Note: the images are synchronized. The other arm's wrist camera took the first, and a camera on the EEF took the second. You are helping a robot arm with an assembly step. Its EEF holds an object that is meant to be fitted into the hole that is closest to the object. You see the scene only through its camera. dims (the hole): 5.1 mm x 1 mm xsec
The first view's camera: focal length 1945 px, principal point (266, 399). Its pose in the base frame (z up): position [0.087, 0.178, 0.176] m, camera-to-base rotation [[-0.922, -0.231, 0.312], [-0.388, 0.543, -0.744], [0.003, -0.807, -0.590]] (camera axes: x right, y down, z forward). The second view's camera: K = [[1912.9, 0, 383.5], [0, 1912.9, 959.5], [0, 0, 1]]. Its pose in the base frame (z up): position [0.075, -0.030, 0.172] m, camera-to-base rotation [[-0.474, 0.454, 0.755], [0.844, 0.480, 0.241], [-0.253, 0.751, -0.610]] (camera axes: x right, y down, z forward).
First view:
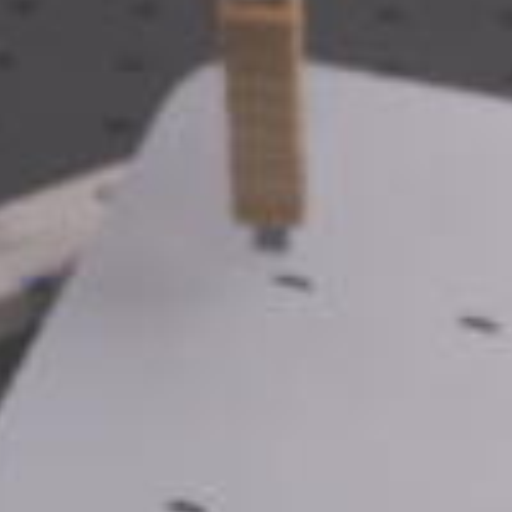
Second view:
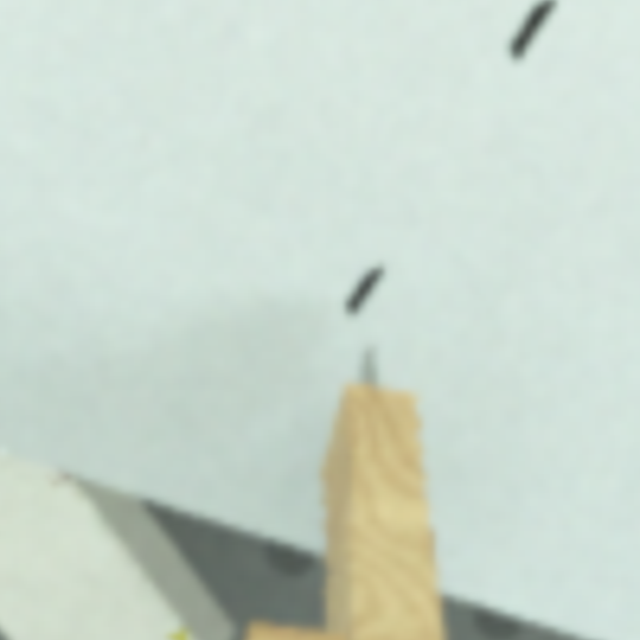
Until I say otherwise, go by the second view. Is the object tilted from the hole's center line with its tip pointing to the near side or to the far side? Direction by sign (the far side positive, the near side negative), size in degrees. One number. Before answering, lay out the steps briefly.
Tip at (363, 368)
20 mm back along its center line: (376, 544)
If it were straight, that would be at (375, 562)
The difference has a component of 17.1 px to the near side
At about 9.27 px/mm, that's 17.1 / 9.27 = 1.8 mm
Its tail end leans asin(1.8 / 20) = 5° that way, so its tip points to the far side
=> 5
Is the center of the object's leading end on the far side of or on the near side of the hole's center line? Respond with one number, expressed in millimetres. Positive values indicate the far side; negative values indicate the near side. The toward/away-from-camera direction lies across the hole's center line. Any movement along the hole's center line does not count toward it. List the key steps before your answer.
The second view: tip at (363, 368), hole at (362, 290)
The first view: tip at (272, 250), hole at (293, 281)
Let g be the gap along the axis, d the offset away from the second view's camera, and s the offset to the right in the second view
s ≈ -0.4 mm
In the second view it looks 5.7 mm out along the axis: 0.66 g + 0.75 d = 5.7
In the first view it looks -1.8 mm across the axis (right is positive): -1.0 d + 0.02 s = -1.8
Solving: g = 6.6 mm, d = 1.8 mm
=> 1.8
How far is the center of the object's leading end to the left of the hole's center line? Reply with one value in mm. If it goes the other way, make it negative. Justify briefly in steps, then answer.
Tip at (363, 368), hole at (362, 290)
Gap along the axis ≈ 6.6 mm
Pushed straight in, it lands at (359, 308)
Its miss has a component of 4.5 px left
Scale that way ≈ 12.5 px/mm
Offset = 4.5 / 12.5 = 0.4 mm
=> 0.4
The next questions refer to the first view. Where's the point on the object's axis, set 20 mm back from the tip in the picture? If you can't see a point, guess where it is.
(267, 142)
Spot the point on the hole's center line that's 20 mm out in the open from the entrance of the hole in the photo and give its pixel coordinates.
(273, 179)
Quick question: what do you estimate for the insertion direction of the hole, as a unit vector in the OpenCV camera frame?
[0.13, 0.57, 0.81]
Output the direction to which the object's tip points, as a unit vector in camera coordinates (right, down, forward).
[0.04, 0.58, 0.81]
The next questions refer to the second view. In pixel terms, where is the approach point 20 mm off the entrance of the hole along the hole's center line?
(374, 477)
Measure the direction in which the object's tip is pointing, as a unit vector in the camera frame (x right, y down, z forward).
[-0.06, -0.82, 0.57]
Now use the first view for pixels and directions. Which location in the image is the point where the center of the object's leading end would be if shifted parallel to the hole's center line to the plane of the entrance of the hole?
(278, 282)
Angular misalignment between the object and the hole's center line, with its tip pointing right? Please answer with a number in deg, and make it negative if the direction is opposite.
-5
